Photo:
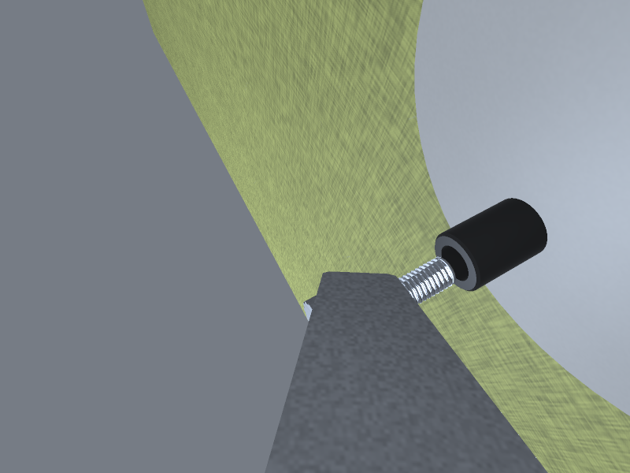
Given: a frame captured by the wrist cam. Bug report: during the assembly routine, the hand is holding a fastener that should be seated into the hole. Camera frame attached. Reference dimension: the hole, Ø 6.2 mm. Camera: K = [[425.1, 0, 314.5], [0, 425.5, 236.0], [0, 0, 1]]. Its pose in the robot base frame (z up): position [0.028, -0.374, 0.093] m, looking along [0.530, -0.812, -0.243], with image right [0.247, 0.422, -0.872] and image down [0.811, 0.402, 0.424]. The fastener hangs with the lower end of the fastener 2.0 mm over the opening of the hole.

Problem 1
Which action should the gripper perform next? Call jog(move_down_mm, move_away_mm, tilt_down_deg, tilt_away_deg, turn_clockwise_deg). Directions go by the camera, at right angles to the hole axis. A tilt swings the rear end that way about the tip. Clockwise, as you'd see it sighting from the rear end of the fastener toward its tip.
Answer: jog(-0.3, 0.1, 0, 0, 0)
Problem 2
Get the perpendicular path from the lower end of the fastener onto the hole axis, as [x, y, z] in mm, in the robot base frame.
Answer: [-0.1, -0.3, 0.0]
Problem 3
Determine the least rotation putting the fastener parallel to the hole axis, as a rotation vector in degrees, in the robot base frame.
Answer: [0, 0, 0]
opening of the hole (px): (454,263)
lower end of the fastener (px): (445,270)
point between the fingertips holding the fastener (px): (351,304)
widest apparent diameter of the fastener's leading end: 32 px
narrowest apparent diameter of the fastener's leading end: 14 px
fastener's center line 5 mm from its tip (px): (419,285)
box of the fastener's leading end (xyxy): [435, 256, 456, 284]
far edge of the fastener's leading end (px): (439,273)
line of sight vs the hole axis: 61.5 deg
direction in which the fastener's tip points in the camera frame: [0.87, -0.43, 0.24]
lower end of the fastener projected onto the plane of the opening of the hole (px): (455,264)
